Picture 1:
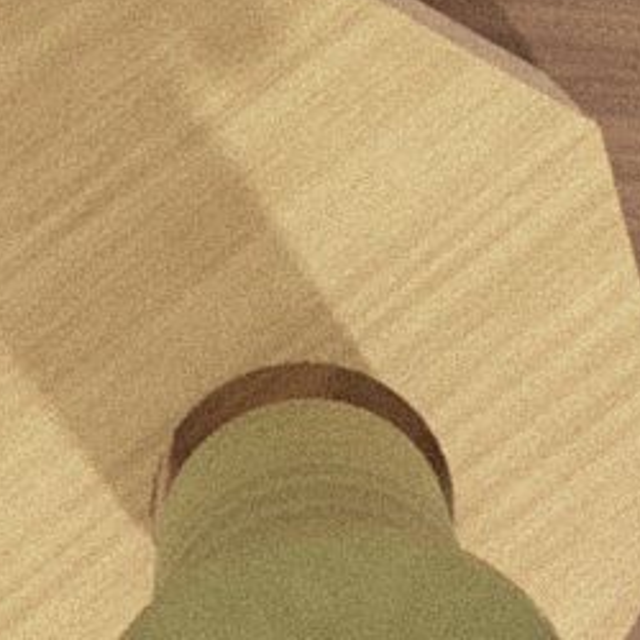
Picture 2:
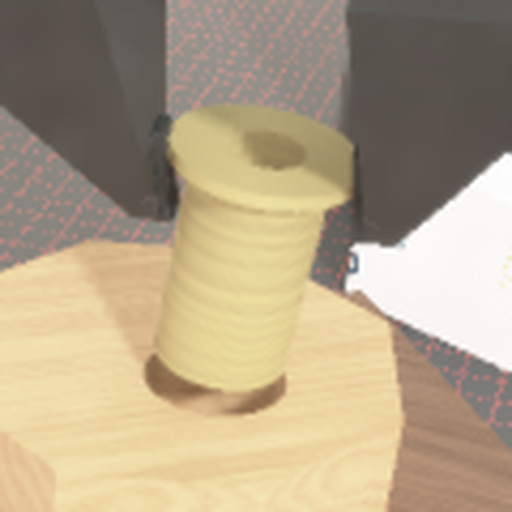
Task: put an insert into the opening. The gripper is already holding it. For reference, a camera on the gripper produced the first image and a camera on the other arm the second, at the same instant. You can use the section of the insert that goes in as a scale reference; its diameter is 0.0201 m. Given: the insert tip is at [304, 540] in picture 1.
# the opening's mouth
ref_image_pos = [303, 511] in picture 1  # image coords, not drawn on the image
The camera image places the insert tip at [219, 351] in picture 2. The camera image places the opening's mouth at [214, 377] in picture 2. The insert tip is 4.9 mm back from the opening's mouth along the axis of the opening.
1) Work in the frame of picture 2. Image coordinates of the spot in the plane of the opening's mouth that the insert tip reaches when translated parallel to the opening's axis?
[216, 378]
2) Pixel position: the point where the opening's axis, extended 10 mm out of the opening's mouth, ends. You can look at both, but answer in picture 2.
[222, 319]
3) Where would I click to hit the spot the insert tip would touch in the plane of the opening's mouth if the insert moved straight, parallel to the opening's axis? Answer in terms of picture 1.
[307, 515]
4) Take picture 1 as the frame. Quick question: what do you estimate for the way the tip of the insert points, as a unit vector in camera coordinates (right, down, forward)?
[-0.15, -0.09, 0.99]
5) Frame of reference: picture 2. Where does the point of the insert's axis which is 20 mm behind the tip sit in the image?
[246, 235]
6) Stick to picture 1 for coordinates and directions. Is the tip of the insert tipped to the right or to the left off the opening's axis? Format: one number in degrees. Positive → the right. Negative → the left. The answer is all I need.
-6
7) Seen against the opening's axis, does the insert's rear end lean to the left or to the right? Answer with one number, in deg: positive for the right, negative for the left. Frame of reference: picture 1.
6
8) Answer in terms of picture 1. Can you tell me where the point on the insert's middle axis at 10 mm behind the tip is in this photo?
[312, 601]
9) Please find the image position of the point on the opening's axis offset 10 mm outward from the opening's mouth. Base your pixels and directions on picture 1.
[296, 563]
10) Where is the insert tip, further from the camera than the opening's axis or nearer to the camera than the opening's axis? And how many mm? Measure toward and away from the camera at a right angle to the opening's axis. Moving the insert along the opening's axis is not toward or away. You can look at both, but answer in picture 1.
further, 0.3 mm
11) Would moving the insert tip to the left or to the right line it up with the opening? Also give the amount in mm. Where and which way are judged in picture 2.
left, 0.2 mm
